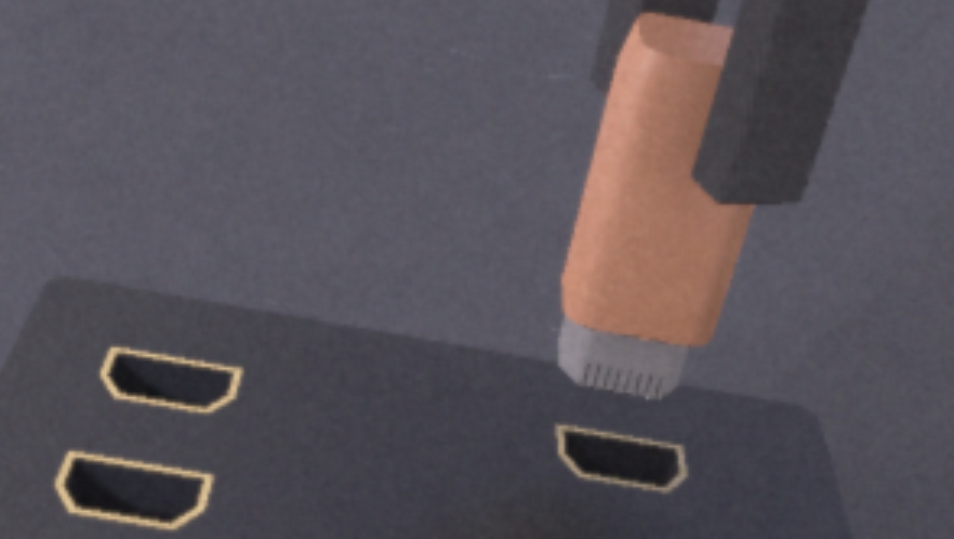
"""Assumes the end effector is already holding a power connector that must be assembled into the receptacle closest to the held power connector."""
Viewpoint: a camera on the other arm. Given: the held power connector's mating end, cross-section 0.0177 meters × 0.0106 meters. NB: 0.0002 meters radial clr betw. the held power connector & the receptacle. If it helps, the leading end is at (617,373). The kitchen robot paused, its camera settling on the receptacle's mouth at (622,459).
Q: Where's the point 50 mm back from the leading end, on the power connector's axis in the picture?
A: (707,55)

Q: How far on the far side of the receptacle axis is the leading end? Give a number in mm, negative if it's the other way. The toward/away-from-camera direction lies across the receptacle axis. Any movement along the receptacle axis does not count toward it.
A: -3

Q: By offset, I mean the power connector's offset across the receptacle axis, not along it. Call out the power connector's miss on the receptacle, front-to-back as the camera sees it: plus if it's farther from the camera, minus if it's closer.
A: -3 mm

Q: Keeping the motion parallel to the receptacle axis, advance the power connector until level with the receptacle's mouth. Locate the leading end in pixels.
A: (591,461)

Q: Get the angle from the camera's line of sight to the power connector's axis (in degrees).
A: 59 degrees

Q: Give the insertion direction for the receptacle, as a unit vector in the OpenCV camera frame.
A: [-0.18, 0.82, 0.54]

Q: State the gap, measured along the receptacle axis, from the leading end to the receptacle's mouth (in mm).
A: 16 mm
